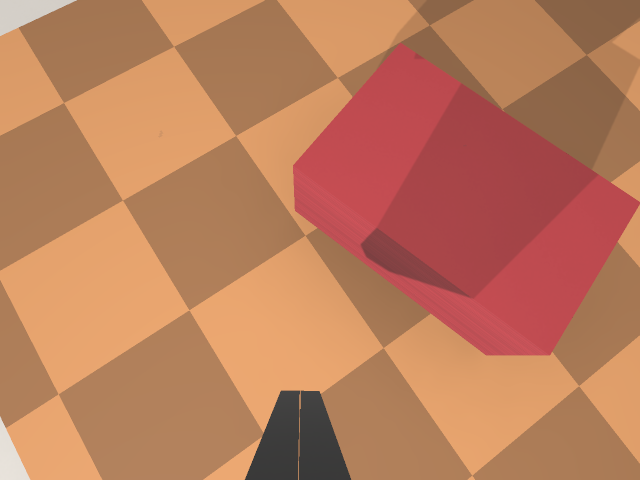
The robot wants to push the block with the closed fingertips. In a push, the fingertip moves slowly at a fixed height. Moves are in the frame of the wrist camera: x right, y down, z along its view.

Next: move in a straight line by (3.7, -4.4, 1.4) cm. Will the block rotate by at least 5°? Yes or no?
No
